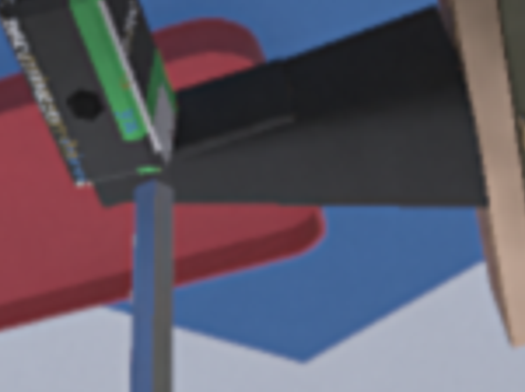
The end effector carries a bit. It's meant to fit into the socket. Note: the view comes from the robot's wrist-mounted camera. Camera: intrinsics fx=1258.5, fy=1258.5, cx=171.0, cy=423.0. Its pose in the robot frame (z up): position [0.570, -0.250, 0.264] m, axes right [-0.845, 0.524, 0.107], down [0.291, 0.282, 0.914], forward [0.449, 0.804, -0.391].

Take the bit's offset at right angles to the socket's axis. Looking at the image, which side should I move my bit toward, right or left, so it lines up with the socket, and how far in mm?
Left, 10.3 mm
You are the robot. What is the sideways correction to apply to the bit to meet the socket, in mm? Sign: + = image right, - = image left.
-10.3 mm
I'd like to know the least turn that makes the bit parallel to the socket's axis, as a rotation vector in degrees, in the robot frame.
[4, 4, 2]
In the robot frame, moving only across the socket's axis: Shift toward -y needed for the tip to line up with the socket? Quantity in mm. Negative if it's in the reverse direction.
2.8
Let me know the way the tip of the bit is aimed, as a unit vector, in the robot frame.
[0.07, 0.31, -0.95]
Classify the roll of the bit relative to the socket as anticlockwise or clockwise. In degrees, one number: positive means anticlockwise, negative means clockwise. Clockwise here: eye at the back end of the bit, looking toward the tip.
-22
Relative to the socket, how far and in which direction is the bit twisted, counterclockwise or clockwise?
It's twisted 22° clockwise.
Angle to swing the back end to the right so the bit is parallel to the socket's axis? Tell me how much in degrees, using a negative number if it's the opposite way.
-6
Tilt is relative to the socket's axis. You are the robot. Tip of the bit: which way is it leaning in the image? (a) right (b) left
b
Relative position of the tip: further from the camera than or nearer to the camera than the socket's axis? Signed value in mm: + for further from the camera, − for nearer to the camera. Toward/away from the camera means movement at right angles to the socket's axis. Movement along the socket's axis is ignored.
-5.6
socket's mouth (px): (85, 105)
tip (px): (153, 195)
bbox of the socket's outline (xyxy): [66, 88, 104, 121]
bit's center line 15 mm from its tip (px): (152, 286)
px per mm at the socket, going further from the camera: 6.6
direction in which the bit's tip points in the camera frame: [0.00, -0.76, 0.65]
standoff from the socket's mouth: 21.8 mm
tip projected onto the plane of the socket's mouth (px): (173, 87)
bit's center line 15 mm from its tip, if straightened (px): (138, 283)
